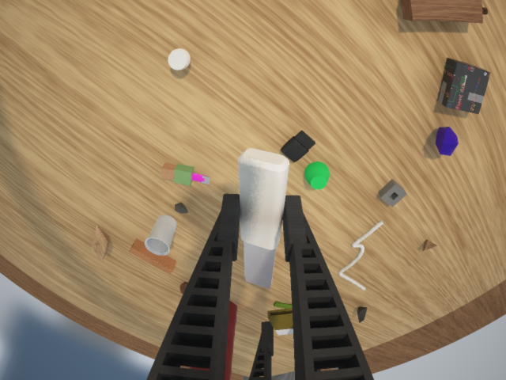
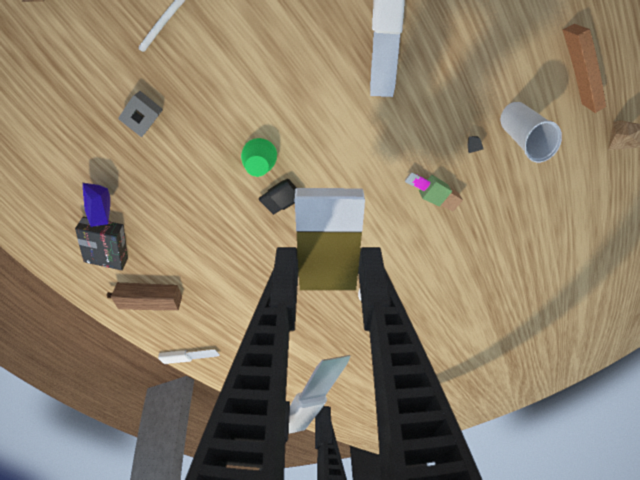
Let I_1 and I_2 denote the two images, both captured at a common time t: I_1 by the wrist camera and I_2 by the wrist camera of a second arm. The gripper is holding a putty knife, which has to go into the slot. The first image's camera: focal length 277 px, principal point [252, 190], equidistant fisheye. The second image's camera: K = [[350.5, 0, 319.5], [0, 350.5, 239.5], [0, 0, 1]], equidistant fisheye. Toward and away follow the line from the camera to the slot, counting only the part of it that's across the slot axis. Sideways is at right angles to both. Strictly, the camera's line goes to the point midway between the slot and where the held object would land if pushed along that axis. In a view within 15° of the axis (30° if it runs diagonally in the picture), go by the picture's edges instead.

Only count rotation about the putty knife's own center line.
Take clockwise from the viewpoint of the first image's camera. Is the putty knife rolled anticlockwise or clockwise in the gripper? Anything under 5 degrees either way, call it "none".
clockwise
